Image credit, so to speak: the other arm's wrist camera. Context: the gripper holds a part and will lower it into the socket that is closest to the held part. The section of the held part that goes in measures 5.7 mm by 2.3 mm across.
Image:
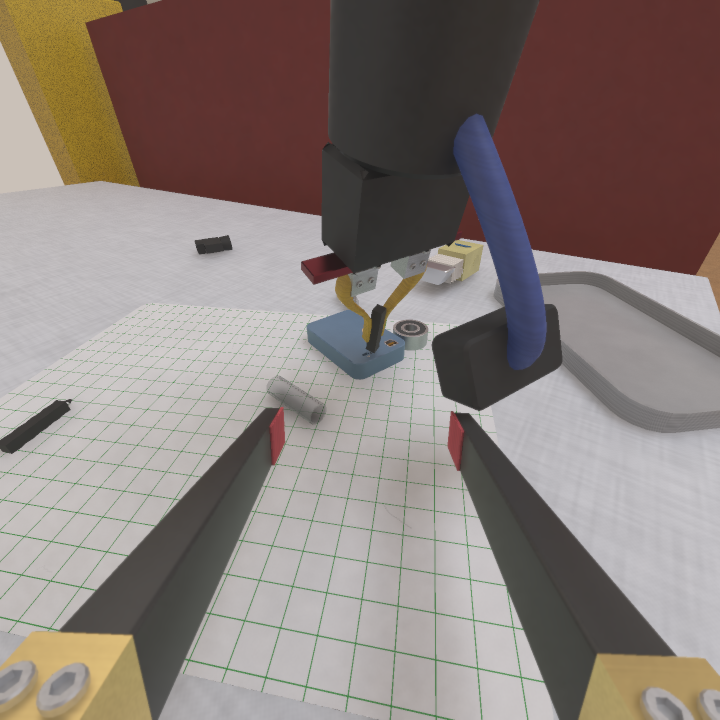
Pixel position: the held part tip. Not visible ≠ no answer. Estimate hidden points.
(371, 352)
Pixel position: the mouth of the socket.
(365, 354)
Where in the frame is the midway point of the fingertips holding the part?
(372, 337)
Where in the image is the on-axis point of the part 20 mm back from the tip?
(374, 335)
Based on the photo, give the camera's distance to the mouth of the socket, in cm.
26.9 cm
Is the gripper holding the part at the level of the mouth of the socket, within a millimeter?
Yes
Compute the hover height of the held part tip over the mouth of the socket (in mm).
0
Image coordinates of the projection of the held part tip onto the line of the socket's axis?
(365, 353)
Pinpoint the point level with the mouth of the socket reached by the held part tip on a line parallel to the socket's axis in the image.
(371, 353)
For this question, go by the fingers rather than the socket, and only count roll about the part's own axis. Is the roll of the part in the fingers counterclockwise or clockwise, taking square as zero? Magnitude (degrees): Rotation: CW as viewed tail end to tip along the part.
Hard to tell from this view: somewhere between 0° and 57° counterclockwise. A closer look or another angle would help.
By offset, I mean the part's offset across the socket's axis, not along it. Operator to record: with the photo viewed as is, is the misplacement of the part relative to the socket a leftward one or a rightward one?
Rightward
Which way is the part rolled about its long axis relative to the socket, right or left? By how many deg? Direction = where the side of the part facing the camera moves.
Can't tell exactly from this view: somewhere between 9° right and 65° right. I'd look again from closer, or from another side.
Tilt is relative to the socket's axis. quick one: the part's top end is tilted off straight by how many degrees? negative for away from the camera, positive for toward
+15°
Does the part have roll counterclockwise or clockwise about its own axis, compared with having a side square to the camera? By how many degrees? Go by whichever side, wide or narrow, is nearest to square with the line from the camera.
Unclear from this view: somewhere between 68° clockwise and 12° clockwise. A closer look or another angle would help.
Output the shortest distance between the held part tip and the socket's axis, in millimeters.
5
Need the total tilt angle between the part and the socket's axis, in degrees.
17
